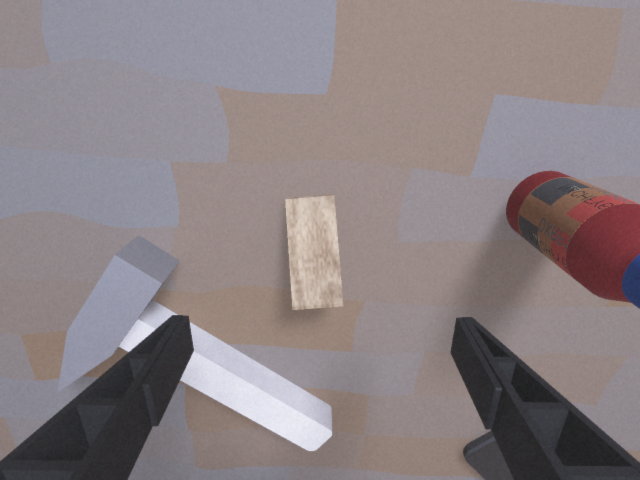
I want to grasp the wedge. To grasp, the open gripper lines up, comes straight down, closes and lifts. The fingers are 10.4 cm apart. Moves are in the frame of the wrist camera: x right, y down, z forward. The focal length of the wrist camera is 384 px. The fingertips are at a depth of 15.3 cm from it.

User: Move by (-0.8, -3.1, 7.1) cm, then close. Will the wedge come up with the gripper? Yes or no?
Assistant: Yes
